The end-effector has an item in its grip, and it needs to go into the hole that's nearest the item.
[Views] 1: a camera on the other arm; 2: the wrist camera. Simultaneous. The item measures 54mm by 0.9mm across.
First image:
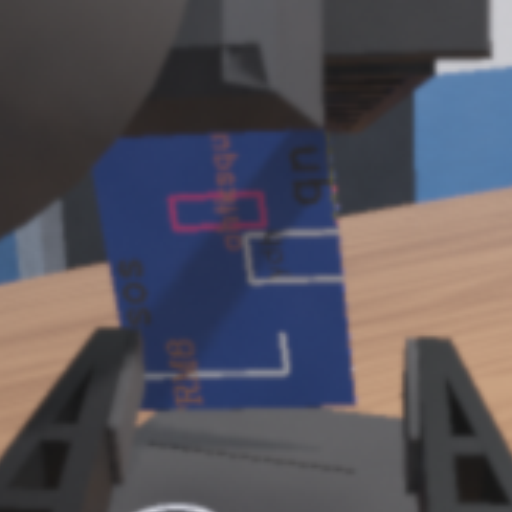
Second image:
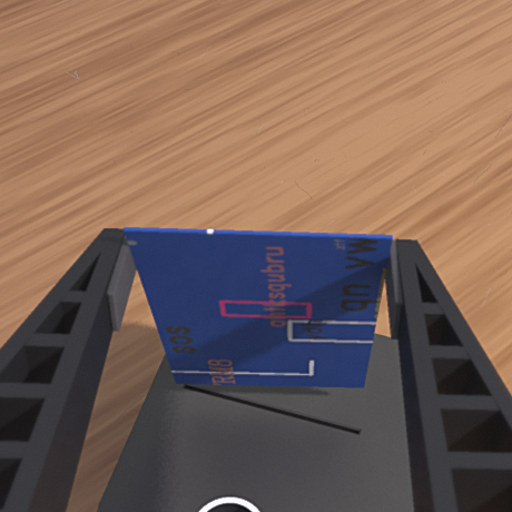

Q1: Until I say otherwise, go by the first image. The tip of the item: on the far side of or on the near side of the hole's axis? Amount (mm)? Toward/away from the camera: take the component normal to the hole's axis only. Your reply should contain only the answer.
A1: far side, 1.2 mm
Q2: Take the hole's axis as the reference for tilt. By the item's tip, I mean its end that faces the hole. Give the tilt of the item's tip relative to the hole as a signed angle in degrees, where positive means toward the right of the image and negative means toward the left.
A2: +4°
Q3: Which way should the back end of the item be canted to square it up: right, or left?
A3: It should be canted right.
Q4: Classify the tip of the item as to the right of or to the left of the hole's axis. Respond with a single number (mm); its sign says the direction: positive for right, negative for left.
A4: -0.2
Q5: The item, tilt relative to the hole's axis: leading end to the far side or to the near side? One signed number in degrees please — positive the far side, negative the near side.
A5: 9
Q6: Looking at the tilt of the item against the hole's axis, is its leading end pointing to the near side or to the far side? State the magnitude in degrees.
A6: far side, 9°
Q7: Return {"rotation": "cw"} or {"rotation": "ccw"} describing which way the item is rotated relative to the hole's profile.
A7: {"rotation": "ccw"}
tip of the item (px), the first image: (244, 408)
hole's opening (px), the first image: (248, 456)
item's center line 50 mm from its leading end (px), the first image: (216, 214)
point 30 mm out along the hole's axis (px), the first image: (241, 338)
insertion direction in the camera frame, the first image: [0.01, 0.92, 0.39]
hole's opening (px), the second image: (271, 408)
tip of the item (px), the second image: (270, 384)
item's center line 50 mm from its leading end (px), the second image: (264, 309)
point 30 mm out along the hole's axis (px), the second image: (273, 355)
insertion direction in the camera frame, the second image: [-0.10, 0.57, 0.81]
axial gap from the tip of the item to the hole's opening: 12.0 mm
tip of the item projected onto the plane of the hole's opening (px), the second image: (269, 404)
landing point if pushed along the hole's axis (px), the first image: (247, 454)
